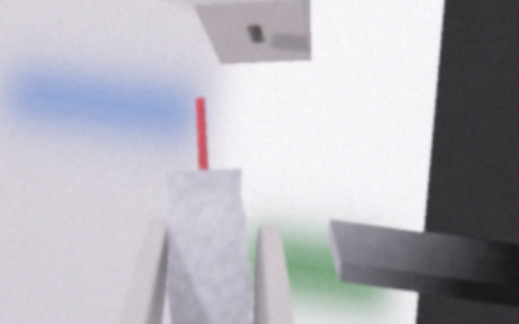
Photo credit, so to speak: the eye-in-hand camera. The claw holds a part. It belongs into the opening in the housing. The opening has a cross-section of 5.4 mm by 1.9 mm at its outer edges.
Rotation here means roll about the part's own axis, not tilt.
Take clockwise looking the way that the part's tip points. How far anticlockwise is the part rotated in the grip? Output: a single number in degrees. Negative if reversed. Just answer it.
0

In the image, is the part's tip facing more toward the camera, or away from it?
away
